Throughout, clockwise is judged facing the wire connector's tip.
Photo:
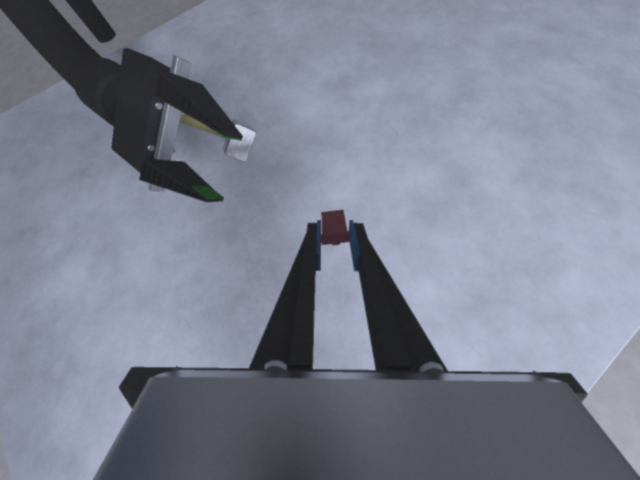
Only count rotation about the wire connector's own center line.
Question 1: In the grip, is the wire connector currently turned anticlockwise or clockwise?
Clockwise
